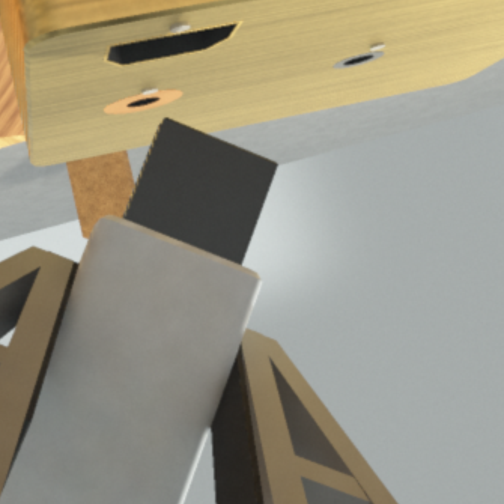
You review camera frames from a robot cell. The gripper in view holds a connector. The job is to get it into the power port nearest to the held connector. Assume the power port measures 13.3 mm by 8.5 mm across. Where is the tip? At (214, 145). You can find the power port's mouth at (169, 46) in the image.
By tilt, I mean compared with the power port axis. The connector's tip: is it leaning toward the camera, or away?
away
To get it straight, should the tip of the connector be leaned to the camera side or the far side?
Lean it 7° to the camera side.
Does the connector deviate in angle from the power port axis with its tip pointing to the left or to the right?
right
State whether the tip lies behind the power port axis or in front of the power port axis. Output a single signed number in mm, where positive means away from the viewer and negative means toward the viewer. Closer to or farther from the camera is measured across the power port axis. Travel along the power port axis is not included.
2
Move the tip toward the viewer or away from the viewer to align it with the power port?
toward
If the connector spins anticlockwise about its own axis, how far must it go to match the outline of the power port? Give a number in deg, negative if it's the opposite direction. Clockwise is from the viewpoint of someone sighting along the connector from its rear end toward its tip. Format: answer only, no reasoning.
1
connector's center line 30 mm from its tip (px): (110, 422)
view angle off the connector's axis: 77 degrees
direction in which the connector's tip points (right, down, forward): [0.35, -0.92, 0.18]
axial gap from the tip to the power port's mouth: 11 mm
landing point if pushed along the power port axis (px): (191, 45)
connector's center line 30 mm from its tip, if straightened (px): (282, 431)
